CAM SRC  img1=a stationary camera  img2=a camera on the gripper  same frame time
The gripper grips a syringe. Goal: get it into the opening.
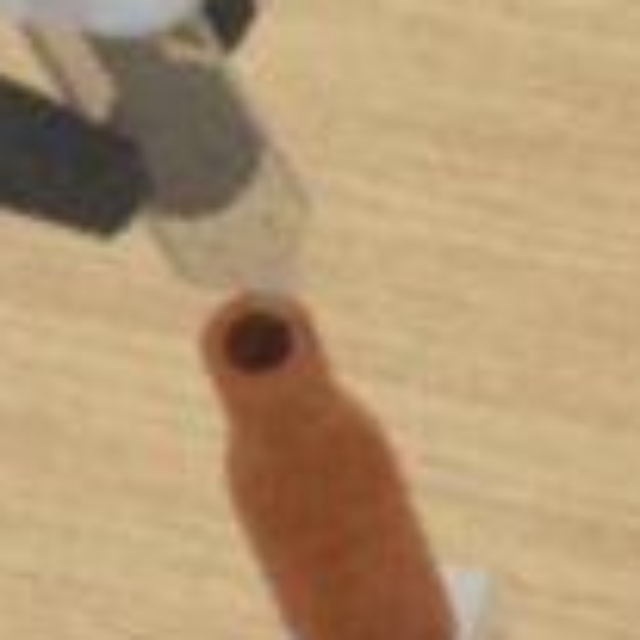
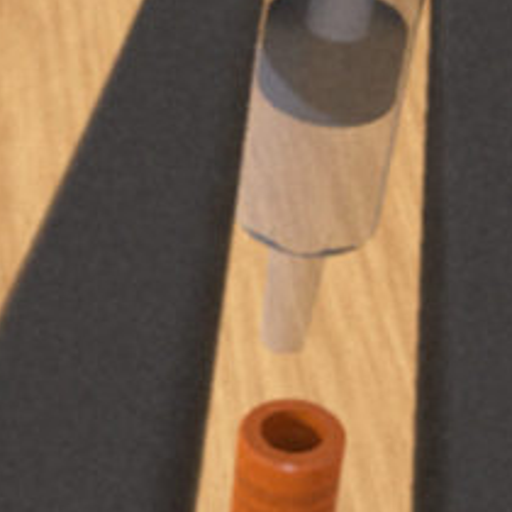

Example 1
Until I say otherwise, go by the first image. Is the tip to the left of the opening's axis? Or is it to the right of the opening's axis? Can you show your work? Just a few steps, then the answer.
Tip at (278, 294), opening at (257, 341)
Gap along the axis ≈ 8.4 mm
Pushed straight in, it lands at (294, 335)
Its miss has a component of 36.5 px right
Scale that way ≈ 12.08 px/mm
Offset = 36.5 / 12.08 = 3.0 mm
So: right
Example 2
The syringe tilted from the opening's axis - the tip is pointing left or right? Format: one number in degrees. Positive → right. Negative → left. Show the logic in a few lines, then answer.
Tip at (278, 294)
50 mm back along its center line: (120, 37)
If it were straight, that would be at (175, 33)
The difference has a component of 52.3 px left
At about 13.08 px/mm, that's 52.3 / 13.08 = 4.0 mm
Its back end leans asin(4.0 / 50) = 5° that way, so its tip points right
So: +5
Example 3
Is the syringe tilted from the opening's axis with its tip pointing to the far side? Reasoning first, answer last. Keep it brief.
If it were straight, the syringe would be seen about 26° from end-on
It's seen about 28° from end-on
Its back end leans 28 - 26 = 2° to the far side, so its tip points to the near side
So: no
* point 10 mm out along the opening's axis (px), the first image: (238, 293)
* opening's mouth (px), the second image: (292, 431)
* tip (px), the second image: (283, 338)
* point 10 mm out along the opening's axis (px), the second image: (303, 344)
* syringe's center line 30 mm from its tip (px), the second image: (330, 64)
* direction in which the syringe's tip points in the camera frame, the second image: [-0.19, 0.79, 0.59]
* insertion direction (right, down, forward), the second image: [-0.15, 0.84, 0.53]
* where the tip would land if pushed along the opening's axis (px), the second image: (274, 411)
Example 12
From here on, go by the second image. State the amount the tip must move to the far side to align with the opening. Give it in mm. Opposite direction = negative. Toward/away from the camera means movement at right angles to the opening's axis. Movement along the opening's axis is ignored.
-2.5
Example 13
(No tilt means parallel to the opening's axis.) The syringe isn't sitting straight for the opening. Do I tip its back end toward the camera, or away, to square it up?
Away
